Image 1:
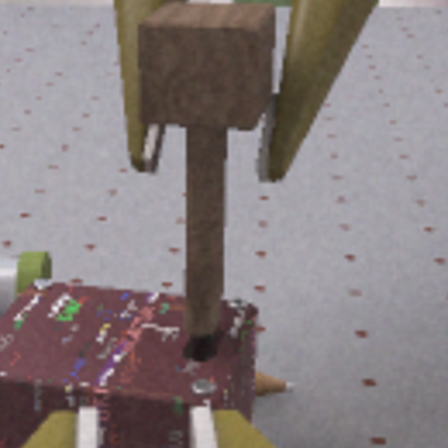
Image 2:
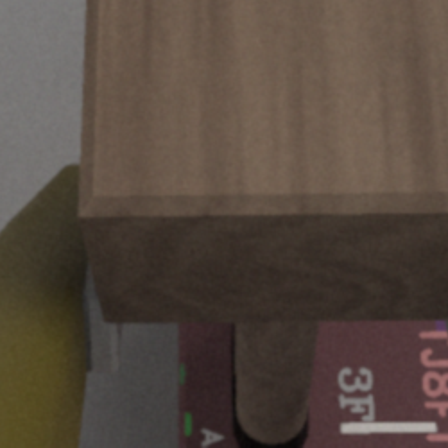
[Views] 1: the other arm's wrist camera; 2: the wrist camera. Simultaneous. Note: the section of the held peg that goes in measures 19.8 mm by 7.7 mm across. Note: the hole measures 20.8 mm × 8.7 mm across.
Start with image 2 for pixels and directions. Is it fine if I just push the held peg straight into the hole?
Yes. It's lined up and straight, so guide it straight in.
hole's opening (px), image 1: (203,343)
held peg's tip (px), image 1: (203,319)
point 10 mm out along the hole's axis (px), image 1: (204,309)
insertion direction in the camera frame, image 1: [0.02, 0.93, 0.37]
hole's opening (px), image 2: (269,370)
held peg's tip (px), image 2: (270,352)
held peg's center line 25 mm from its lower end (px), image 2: (274,278)
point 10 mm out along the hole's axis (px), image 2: (270,344)
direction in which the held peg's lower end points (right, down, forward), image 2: [0.02, 0.51, 0.86]
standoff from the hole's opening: 7.0 mm
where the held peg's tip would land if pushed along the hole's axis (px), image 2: (269,369)
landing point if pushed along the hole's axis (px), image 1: (203,343)
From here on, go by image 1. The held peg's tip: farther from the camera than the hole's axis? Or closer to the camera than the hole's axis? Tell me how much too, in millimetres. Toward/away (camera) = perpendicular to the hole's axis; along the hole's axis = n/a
0.0 mm
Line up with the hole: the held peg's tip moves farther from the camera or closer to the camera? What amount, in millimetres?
0.0 mm
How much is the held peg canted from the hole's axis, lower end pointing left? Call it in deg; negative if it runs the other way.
0
